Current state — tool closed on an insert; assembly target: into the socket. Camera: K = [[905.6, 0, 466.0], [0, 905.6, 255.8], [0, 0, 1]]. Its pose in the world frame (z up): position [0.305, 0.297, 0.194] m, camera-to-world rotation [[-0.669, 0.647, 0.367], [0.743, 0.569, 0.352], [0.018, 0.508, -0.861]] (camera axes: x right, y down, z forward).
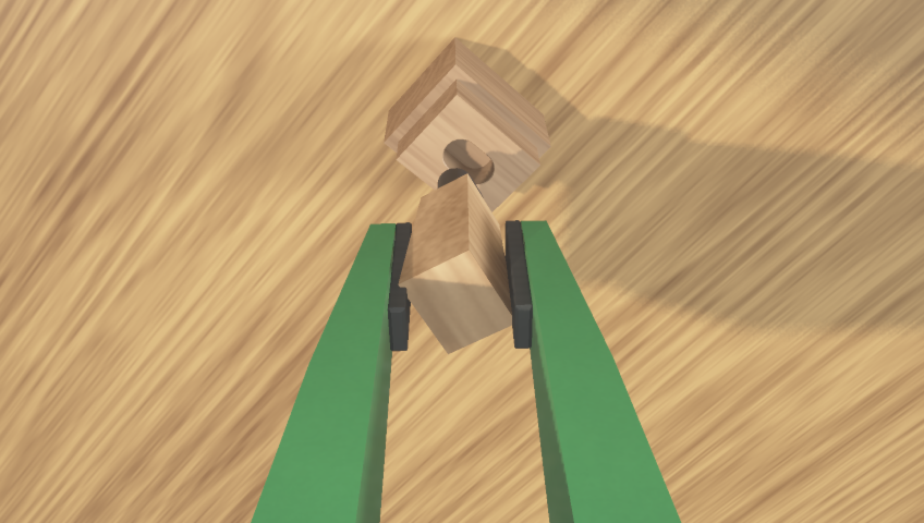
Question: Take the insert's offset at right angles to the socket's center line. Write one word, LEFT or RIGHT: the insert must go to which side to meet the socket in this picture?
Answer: RIGHT
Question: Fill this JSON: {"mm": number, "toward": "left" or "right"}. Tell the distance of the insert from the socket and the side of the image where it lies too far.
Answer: {"mm": 2, "toward": "left"}
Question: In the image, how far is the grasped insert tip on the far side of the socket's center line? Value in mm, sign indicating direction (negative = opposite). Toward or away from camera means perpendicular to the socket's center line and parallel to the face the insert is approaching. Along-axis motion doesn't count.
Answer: 0
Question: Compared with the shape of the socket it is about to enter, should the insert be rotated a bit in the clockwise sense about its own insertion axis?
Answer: No
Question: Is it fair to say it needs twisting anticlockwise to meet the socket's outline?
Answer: Yes
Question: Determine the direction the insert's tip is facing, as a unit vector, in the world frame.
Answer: [-0.02, 0.02, -1.00]
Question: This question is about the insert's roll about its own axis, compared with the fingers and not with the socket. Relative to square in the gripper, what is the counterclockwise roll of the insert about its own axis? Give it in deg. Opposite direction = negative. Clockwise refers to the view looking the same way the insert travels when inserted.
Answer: 28.8
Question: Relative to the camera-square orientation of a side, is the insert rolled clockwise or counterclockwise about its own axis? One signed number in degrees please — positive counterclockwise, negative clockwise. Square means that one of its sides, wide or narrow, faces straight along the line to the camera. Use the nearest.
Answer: 30.9
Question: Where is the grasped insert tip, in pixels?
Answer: (460, 191)
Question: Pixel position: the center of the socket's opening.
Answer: (468, 162)
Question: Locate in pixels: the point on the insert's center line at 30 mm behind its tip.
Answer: (458, 281)
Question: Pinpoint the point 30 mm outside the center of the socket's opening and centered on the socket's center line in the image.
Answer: (472, 241)
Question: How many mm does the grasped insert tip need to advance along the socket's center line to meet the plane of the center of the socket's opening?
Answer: 11 mm
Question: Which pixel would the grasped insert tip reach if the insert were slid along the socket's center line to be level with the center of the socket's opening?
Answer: (460, 164)
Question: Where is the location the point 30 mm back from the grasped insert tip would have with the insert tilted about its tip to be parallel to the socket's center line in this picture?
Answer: (463, 281)
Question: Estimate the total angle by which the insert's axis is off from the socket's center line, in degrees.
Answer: 1.4°
